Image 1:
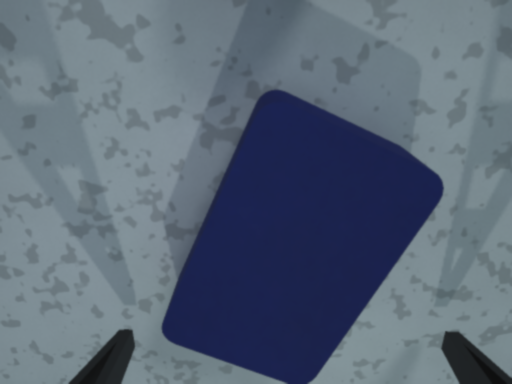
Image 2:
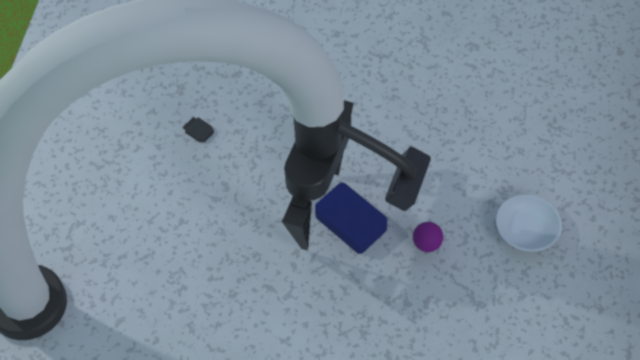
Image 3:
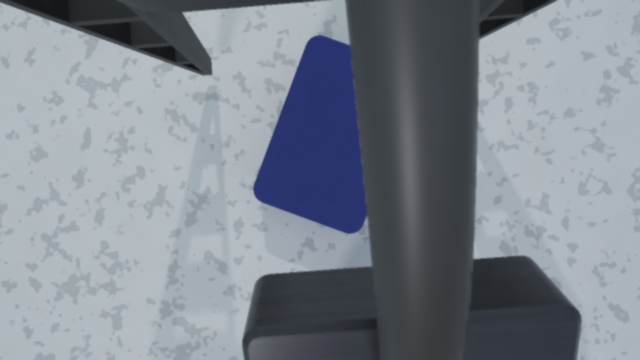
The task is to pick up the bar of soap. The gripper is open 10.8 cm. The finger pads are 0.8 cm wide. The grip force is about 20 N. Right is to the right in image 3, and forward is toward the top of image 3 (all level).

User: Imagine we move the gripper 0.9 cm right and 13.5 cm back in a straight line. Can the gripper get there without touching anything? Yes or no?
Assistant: Yes
